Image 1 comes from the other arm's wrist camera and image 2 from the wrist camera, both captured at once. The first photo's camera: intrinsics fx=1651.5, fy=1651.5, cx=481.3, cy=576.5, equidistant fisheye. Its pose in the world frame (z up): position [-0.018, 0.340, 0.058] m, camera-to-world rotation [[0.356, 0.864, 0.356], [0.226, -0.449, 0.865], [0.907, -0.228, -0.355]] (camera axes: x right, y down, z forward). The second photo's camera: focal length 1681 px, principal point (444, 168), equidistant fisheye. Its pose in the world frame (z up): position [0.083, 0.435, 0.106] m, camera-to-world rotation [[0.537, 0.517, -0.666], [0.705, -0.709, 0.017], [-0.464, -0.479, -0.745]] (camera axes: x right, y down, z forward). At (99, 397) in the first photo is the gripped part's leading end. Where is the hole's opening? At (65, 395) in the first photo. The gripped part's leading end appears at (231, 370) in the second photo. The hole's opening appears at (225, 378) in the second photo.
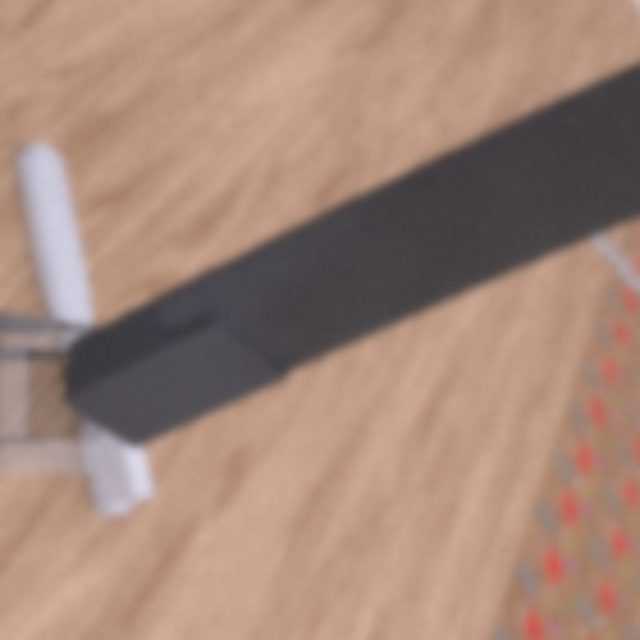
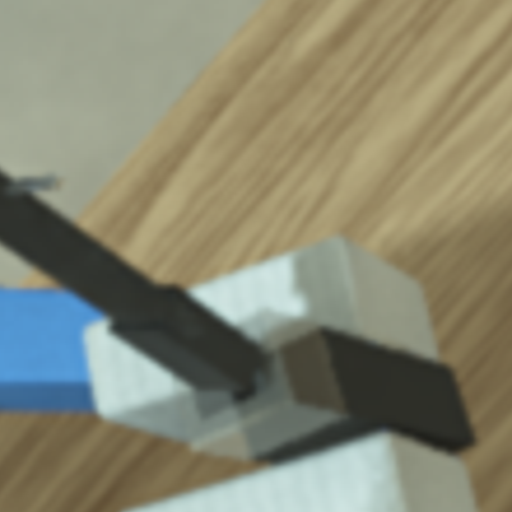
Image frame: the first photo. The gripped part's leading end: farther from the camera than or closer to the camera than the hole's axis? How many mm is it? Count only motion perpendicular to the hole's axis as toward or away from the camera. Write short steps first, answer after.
The first photo: tip at (99, 397), hole at (65, 395)
The second photo: tip at (231, 370), hole at (225, 378)
Let g be the gap along the axis, d the offset away from the first photo's camera, and s the offset downward in the first photo
s ≈ 0.1 mm
In the first photo it looks 1.8 mm out along the axis: 0.79 g + 0.61 d = 1.8
In the second photo it looks -0.3 mm out along the axis: 0.56 g - 0.65 d - 0.51 s = -0.3
Solving: g = 1.2 mm, d = 1.4 mm
So: farther, 1.4 mm
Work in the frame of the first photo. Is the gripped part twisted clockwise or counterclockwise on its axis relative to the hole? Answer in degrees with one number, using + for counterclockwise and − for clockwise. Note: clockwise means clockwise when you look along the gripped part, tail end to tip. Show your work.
Across its tip, its midline runs from (62, 372) to (134, 421)
Matched to the hole, that would run from (64, 394) to (131, 400)
So it's rolled about 27° clockwise
So: -27
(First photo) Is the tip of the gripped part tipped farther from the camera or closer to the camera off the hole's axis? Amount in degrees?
farther, 1 degree
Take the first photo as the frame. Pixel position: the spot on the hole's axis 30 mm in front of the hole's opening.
(603, 388)
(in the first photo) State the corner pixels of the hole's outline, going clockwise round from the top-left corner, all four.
(28, 347), (103, 356), (100, 441), (25, 437)
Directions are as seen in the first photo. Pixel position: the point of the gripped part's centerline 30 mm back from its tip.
(594, 162)
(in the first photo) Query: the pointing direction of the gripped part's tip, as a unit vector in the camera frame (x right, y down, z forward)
[-0.85, 0.31, 0.42]
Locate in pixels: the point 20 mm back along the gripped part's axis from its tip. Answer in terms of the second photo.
(51, 244)
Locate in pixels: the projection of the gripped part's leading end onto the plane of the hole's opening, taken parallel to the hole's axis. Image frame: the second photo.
(240, 372)
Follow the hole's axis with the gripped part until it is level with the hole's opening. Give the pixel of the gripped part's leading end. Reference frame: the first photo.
(81, 397)
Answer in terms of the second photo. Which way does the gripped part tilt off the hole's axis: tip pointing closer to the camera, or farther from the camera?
closer
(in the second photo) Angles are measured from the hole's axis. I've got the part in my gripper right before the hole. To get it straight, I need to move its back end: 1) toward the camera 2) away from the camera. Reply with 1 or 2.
1
